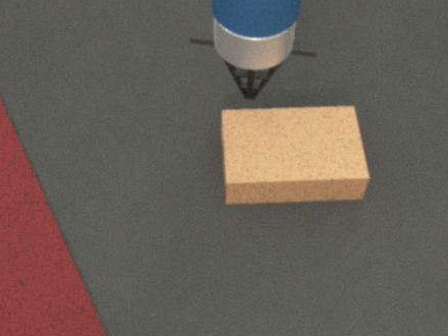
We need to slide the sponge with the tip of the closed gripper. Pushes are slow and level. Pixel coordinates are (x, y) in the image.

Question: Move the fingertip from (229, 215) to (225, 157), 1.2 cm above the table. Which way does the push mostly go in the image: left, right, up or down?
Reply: up

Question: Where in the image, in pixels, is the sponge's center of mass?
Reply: (291, 154)

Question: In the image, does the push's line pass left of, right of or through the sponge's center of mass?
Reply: Left of it

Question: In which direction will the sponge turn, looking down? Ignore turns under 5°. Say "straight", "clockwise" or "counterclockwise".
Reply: clockwise
